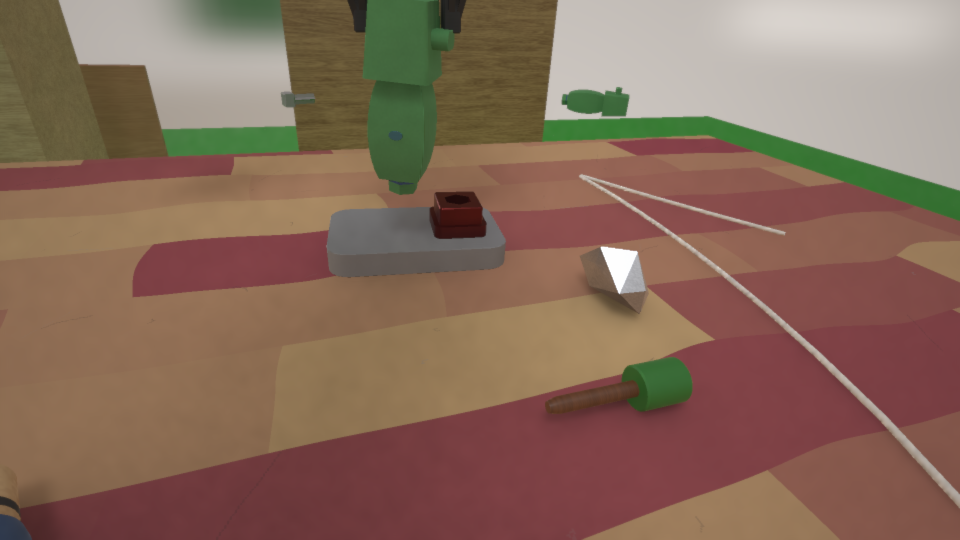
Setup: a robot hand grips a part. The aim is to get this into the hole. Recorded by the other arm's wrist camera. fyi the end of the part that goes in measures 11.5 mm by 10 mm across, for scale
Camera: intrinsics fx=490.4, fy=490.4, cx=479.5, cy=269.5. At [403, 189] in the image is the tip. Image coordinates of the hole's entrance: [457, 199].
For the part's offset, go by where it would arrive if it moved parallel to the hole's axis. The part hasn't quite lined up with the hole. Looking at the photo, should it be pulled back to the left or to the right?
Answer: It should be pulled back to the right.
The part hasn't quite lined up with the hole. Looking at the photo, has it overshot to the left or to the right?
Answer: It has overshot to the left.
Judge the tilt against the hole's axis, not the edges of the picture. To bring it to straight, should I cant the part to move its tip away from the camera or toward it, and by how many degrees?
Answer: Tip toward the camera, 2°
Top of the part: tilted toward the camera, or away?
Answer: Toward
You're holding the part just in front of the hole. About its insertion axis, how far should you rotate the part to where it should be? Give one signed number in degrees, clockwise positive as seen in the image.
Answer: -19°
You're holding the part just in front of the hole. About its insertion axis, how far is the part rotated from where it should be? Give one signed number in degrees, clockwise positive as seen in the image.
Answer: +19°
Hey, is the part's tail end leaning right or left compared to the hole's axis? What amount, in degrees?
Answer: right, 2°
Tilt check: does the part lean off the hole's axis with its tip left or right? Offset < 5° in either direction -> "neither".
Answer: neither
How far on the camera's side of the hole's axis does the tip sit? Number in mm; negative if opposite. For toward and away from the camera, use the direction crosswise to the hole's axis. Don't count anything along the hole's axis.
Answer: 9.3
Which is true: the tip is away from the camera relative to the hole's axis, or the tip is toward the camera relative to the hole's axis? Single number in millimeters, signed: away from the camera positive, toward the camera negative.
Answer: -9.3
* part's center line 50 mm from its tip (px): [404, 53]
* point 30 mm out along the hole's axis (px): [460, 127]
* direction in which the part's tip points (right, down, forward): [-0.09, 0.86, 0.51]
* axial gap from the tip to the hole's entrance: 7.1 mm
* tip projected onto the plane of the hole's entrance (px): [403, 206]
